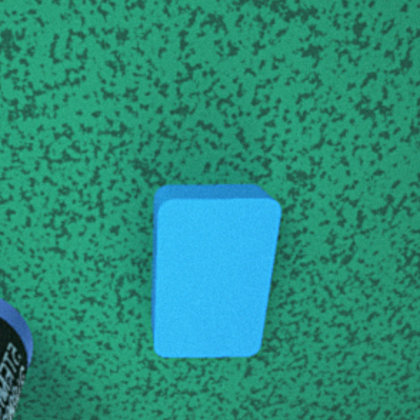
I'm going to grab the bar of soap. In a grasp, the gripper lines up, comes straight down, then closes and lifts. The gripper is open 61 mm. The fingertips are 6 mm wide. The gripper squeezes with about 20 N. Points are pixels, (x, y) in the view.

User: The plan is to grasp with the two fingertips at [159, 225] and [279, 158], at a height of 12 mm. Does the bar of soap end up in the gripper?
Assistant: No
